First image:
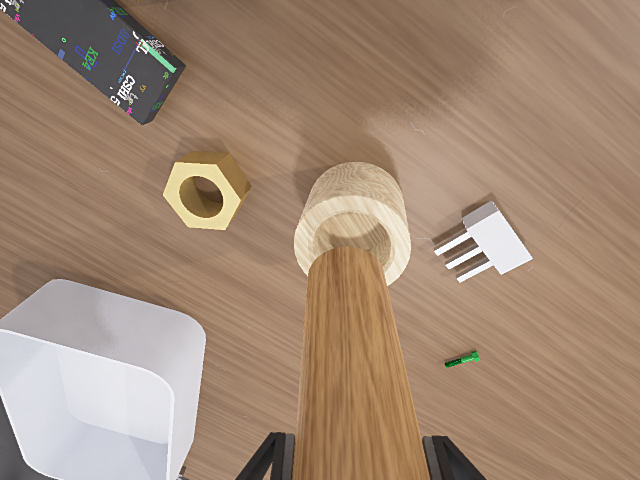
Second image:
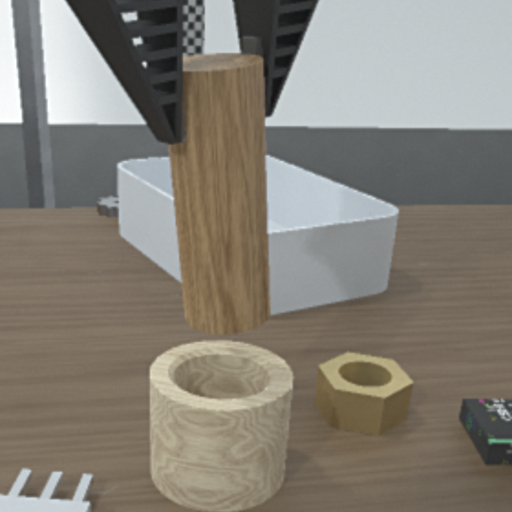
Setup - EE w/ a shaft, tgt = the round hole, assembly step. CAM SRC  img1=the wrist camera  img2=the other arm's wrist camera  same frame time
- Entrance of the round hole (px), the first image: (350,249)
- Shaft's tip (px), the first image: (345,278)
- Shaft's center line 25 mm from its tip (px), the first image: (349,322)
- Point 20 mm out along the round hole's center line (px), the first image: (348,274)
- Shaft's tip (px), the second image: (227,313)
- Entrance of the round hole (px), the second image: (221,371)
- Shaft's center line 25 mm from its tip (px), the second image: (223,250)
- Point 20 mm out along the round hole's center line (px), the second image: (223,324)
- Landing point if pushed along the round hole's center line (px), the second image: (225,372)
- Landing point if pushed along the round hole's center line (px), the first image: (349,247)
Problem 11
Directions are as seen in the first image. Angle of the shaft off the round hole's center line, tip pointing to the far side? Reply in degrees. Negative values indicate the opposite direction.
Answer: -1
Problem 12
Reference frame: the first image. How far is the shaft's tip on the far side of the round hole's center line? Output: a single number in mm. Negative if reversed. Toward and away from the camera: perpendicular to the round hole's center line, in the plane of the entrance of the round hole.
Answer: -1.1
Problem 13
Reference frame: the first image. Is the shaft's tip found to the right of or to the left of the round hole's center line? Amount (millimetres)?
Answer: Left, 0.8 mm
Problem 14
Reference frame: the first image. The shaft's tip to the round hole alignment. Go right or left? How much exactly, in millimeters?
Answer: Right, 0.8 mm
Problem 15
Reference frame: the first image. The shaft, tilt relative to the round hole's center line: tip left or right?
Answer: Left
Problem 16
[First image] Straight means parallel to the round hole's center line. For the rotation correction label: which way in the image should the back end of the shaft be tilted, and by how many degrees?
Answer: Left, 6°
